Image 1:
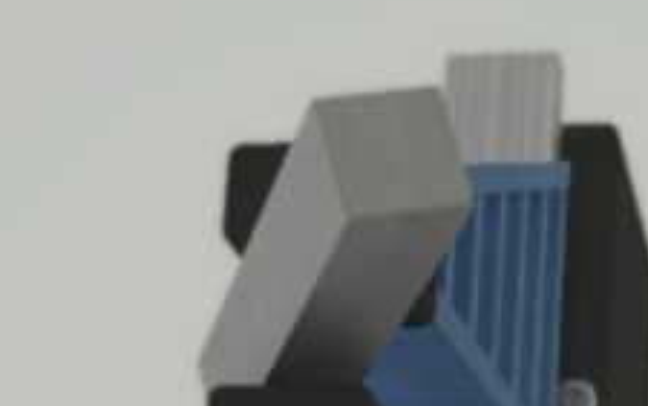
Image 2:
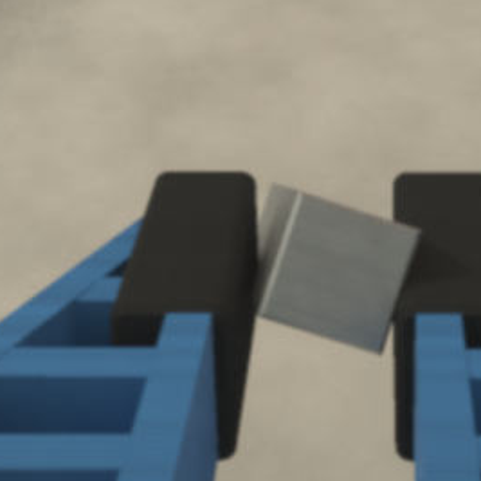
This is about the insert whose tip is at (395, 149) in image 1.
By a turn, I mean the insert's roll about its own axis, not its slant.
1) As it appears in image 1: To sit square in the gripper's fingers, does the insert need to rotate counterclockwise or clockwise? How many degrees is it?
18° clockwise
